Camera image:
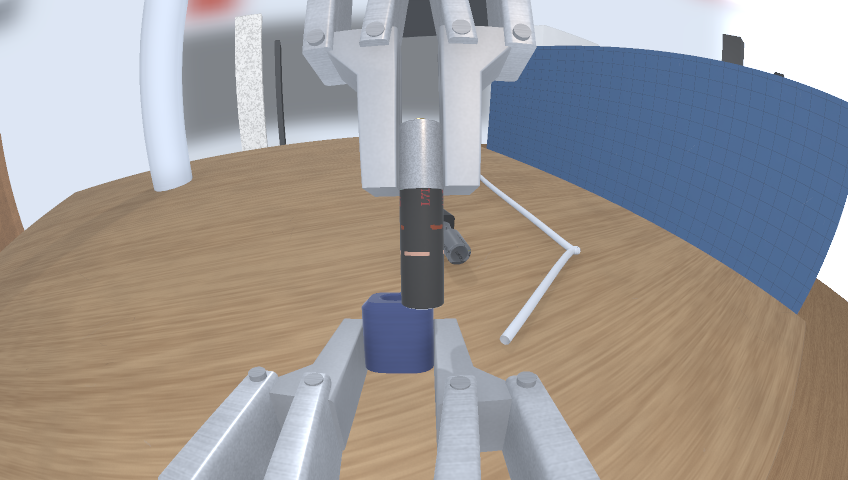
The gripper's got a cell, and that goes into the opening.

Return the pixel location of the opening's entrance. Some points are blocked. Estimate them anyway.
(397, 296)

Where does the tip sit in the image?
(422, 304)

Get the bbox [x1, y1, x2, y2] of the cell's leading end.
[402, 299, 443, 309]

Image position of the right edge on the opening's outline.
(414, 296)

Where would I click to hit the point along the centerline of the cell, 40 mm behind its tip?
(420, 140)

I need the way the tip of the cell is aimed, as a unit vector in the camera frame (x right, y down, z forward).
[0.01, 1.00, 0.06]

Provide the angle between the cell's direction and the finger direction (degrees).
2.2°

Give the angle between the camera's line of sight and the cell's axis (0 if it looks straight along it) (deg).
74.8°

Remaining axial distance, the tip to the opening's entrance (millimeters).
3 mm

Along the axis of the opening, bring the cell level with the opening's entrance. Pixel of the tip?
(423, 317)

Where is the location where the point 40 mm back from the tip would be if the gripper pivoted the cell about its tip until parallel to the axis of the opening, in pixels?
(420, 141)

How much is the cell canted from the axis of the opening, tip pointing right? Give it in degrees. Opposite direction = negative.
-0.1

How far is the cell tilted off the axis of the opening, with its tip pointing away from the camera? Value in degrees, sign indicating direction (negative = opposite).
2.2

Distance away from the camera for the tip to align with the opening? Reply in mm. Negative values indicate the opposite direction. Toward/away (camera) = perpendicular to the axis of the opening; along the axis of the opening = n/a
26
